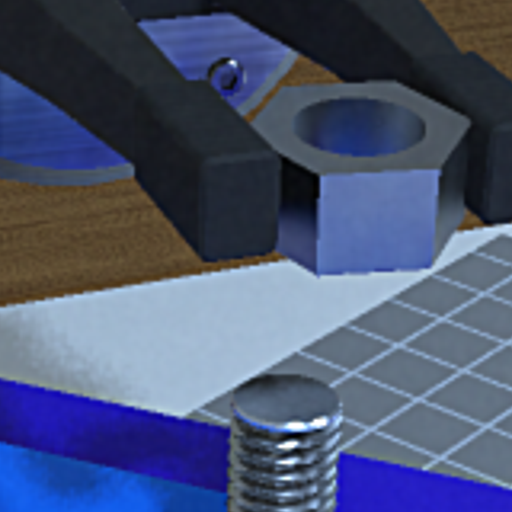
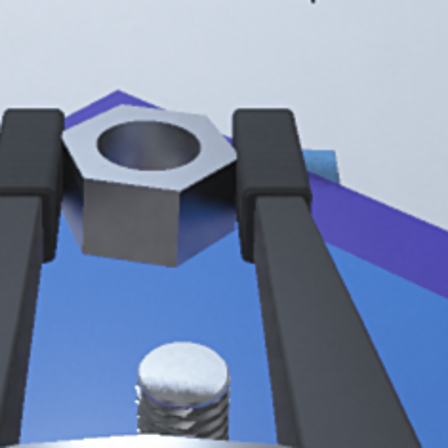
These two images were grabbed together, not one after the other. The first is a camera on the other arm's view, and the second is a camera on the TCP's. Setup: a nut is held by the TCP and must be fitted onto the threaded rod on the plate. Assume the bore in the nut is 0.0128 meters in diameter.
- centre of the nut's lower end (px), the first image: (353, 226)
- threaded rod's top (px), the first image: (286, 398)
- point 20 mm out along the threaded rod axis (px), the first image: (295, 215)
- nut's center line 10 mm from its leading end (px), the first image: (358, 128)
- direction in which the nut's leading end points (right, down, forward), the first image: [-0.03, 0.75, 0.67]
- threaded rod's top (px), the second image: (183, 371)
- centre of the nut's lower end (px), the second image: (145, 219)
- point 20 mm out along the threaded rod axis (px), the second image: (185, 233)
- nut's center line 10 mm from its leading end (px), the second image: (148, 146)
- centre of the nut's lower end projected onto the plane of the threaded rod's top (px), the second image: (145, 353)
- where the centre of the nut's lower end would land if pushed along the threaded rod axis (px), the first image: (341, 407)
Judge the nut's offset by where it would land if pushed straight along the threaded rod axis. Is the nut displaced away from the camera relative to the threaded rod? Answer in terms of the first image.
No
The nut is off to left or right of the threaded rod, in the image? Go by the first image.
Right
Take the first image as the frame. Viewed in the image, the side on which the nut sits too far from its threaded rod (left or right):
Right
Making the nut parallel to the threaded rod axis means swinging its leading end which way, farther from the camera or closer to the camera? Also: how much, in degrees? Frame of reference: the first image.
3° closer
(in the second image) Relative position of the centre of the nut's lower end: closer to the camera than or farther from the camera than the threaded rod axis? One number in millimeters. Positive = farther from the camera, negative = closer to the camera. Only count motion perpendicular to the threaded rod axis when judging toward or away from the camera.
3.3
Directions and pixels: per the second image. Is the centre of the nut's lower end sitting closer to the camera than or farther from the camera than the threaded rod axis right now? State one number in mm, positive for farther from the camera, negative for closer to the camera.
3.3
